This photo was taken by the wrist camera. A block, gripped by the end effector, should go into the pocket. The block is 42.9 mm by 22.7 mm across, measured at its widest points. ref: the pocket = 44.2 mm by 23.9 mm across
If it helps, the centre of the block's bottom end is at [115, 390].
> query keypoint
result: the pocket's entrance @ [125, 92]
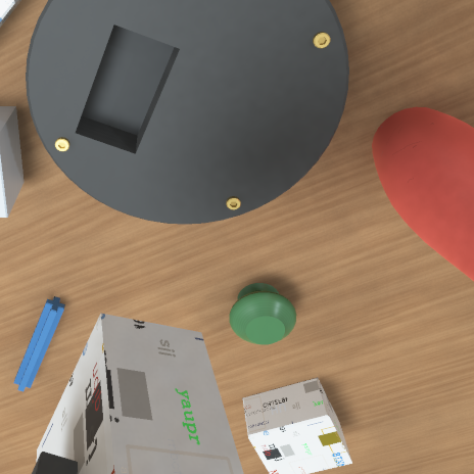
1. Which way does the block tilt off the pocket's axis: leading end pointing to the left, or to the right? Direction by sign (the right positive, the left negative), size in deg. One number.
-10
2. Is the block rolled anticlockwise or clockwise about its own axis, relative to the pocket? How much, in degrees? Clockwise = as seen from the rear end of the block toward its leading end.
Clockwise, 1°
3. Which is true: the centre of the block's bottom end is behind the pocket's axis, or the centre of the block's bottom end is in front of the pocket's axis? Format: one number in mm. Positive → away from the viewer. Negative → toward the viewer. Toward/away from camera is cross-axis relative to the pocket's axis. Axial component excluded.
31.8
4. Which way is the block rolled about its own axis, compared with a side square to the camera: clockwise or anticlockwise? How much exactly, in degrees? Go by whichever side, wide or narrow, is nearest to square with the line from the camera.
Clockwise, 25°
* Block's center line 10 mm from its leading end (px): [120, 434]
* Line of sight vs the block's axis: 53°
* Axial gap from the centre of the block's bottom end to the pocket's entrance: 92.5 mm
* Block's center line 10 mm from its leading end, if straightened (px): [111, 434]
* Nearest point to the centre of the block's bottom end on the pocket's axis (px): [92, 274]
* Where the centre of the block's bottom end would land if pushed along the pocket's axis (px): [136, 171]
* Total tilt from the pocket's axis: 10°
